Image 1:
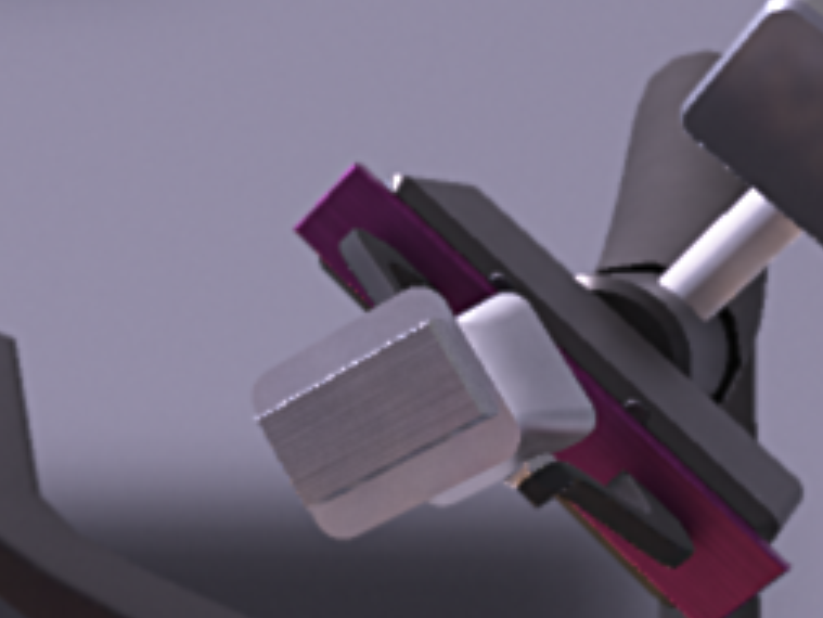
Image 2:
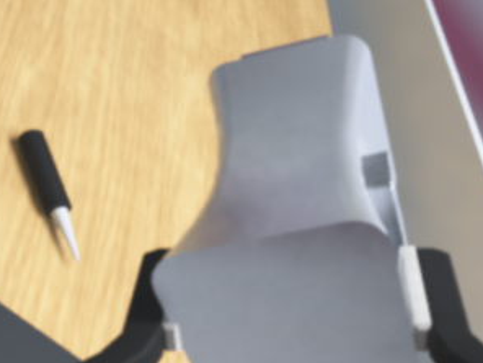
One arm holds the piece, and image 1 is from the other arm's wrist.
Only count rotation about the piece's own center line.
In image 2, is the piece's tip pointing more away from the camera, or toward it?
Away
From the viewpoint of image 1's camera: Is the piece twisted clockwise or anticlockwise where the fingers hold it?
Clockwise
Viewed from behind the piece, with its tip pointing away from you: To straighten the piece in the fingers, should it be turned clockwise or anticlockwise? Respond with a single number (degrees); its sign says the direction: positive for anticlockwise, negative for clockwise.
-15
